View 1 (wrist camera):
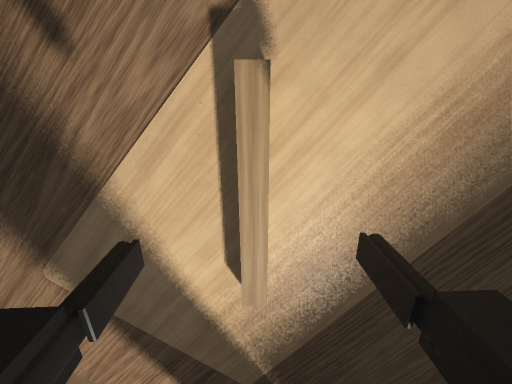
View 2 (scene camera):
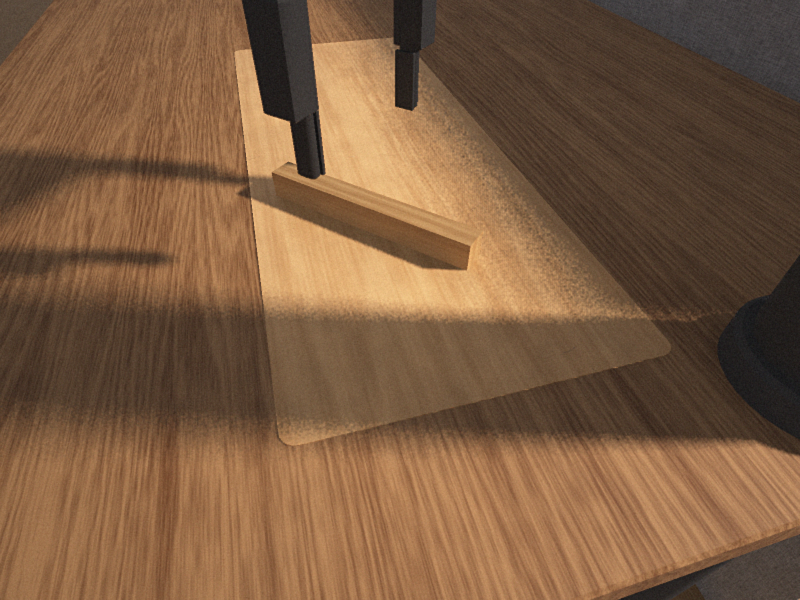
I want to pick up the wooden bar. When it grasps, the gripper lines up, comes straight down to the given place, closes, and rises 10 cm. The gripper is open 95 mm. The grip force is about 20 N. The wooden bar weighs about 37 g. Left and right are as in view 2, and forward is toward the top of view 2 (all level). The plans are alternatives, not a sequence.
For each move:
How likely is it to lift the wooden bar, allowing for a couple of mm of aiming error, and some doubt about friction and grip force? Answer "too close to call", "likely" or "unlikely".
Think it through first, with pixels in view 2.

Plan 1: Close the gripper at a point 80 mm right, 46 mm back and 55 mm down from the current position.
Open fingertips: (456, 299) and (517, 216)
Their height above the table: 12 mm
Way in: clear.
Between the pads: nothing. They close 3 mm to the side of it.
Answer: unlikely

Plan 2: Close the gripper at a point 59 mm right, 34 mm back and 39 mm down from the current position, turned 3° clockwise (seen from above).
Open fingertips: (417, 262) and (492, 188)
Their height above the table: 27 mm
Way in: clear.
Between the pads: nothing. They close 7 mm short of it.
Answer: unlikely
